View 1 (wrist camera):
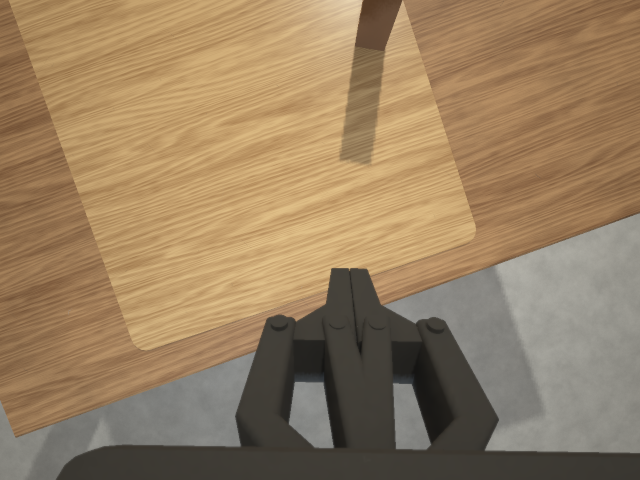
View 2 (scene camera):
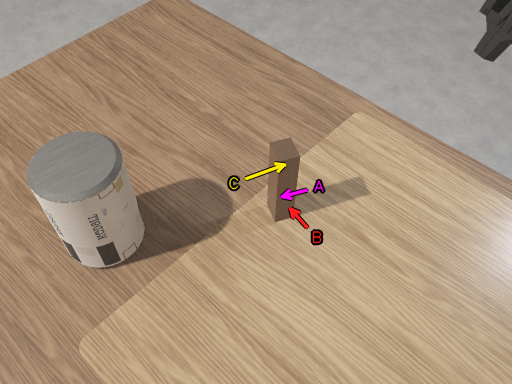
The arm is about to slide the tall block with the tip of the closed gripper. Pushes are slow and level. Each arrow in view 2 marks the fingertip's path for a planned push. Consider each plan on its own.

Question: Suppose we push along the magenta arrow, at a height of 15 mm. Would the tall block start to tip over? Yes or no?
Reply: No

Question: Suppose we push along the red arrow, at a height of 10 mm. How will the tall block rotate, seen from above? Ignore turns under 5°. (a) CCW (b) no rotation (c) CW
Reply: a
